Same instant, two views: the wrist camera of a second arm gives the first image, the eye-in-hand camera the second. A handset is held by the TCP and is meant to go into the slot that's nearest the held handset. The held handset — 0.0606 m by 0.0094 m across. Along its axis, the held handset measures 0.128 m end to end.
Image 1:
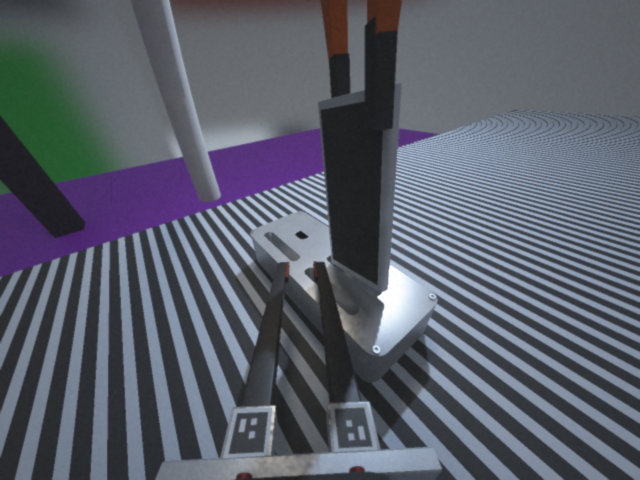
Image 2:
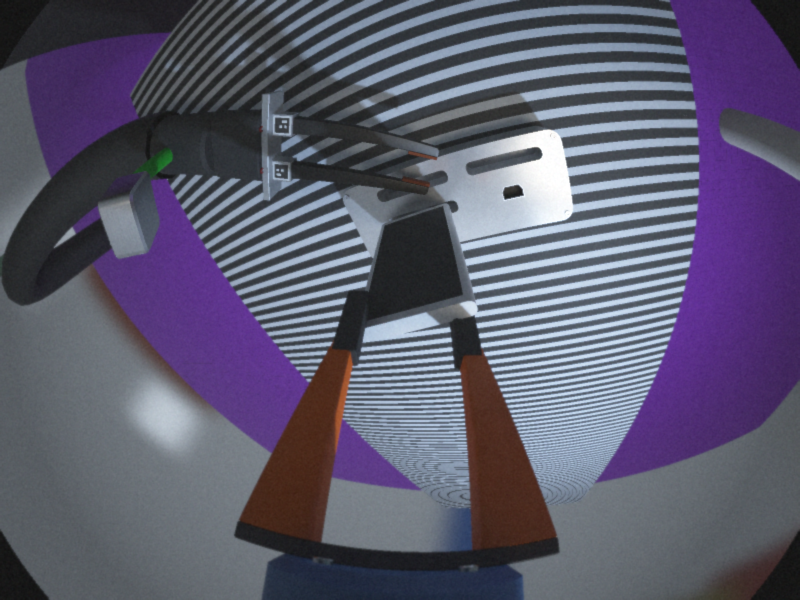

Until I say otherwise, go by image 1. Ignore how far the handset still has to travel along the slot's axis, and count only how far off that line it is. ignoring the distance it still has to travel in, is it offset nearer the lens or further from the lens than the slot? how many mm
nearer the lens, 4 mm
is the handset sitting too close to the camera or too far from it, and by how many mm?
too close to the camera, 4 mm
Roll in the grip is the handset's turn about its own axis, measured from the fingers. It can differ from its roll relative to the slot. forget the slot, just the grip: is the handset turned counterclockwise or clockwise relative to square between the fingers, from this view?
counterclockwise
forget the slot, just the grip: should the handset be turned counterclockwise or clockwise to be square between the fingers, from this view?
clockwise
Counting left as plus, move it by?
4 mm
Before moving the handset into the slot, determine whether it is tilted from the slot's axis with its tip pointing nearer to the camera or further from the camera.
Nearer
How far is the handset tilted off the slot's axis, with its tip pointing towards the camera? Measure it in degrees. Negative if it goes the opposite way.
8
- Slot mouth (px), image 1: (352, 273)
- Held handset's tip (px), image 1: (357, 273)
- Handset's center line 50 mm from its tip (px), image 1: (355, 219)
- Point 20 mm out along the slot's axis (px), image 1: (353, 256)
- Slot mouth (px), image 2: (422, 214)
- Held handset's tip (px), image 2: (415, 218)
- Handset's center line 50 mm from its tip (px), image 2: (415, 245)
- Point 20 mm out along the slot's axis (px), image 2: (419, 224)
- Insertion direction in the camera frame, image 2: [0.21, -0.62, 0.75]
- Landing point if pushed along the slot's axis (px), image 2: (416, 216)
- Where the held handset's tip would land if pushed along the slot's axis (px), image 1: (356, 277)
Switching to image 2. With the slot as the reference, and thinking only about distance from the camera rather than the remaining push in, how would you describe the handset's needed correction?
Closer to the camera
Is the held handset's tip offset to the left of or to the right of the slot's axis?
Left
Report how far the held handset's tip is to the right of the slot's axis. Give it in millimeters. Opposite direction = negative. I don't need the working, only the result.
-5
